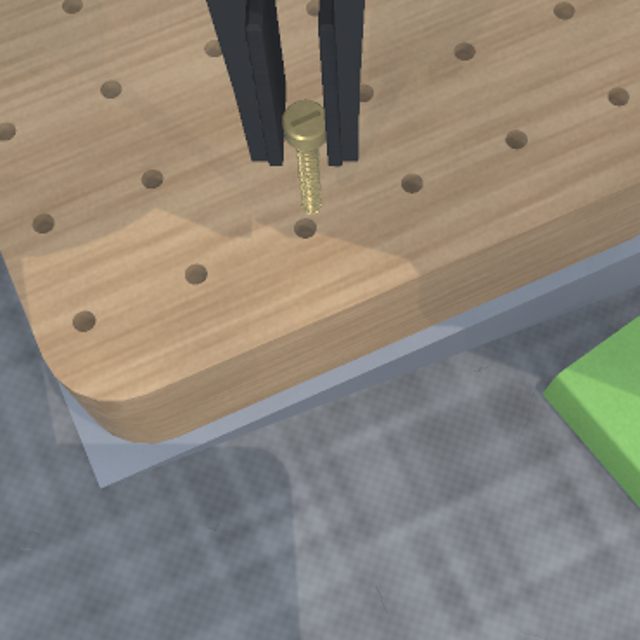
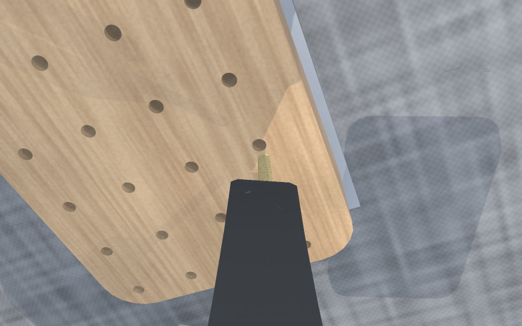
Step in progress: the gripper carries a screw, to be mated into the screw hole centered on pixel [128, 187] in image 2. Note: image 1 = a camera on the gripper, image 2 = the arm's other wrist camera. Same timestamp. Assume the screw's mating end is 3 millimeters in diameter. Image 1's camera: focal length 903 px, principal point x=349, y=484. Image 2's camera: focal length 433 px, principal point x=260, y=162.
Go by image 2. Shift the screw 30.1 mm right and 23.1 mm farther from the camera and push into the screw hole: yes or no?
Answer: No. That move goes the wrong way. Shift the screw 30.1 mm left and 23.1 mm farther from the camera. Then push it straight in.
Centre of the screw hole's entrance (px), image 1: x=214, y=48
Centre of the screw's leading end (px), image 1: x=311, y=205
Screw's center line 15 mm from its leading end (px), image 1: x=307, y=144
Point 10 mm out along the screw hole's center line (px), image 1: x=204, y=1
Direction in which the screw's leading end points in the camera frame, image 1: [0.00, 0.23, 0.97]
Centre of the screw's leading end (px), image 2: x=264, y=158
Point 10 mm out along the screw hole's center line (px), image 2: x=118, y=213
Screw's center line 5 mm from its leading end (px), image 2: x=264, y=171
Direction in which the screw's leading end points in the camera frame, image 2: [-0.03, -0.55, 0.83]
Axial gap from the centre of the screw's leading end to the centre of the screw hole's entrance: 7.9 mm
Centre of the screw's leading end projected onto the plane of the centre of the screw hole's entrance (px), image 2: x=263, y=140
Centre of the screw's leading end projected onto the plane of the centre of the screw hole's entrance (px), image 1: x=314, y=234
